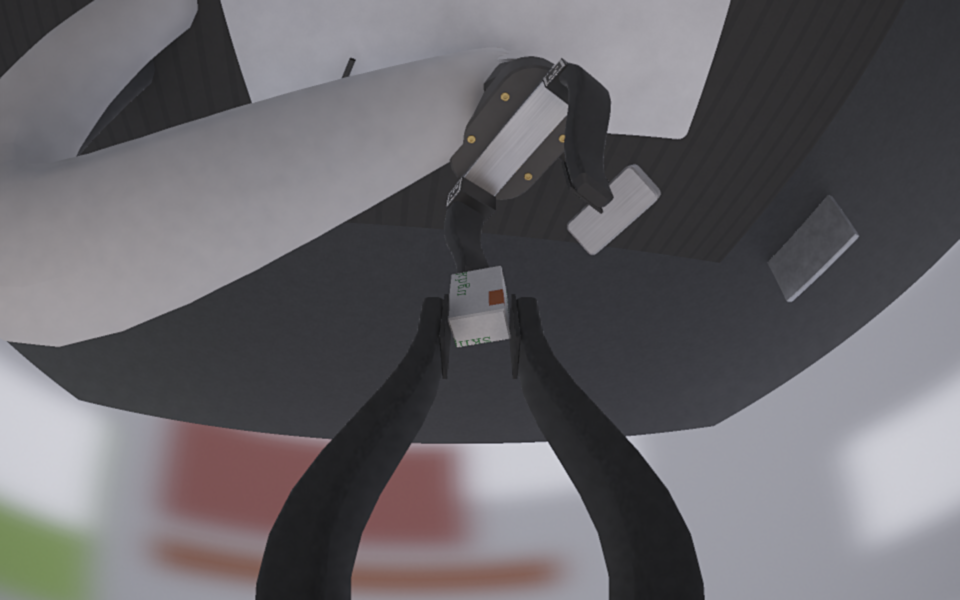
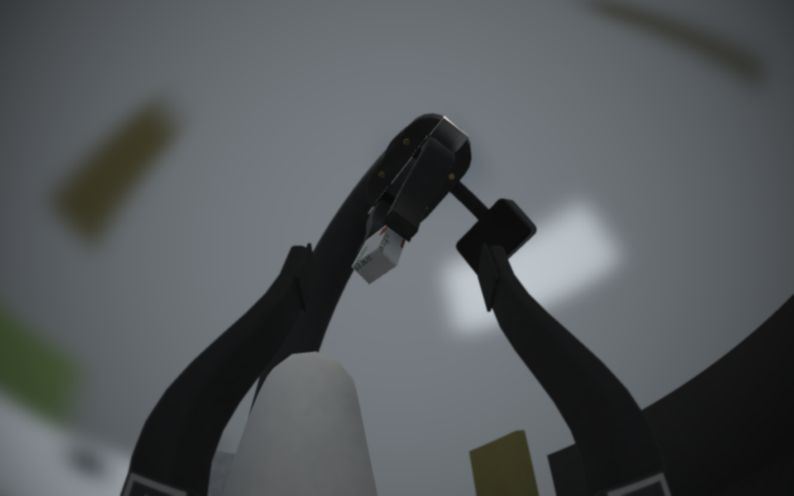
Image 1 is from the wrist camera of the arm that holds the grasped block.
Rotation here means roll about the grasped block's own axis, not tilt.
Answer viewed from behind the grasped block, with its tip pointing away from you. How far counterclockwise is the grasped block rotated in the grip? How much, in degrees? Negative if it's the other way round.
12
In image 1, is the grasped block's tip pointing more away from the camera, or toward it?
away
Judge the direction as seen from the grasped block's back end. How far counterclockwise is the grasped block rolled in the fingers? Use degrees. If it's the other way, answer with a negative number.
12
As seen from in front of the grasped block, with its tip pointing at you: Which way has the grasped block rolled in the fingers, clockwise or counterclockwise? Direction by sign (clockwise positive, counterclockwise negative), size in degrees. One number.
12
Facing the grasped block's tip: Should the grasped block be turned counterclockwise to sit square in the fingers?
yes
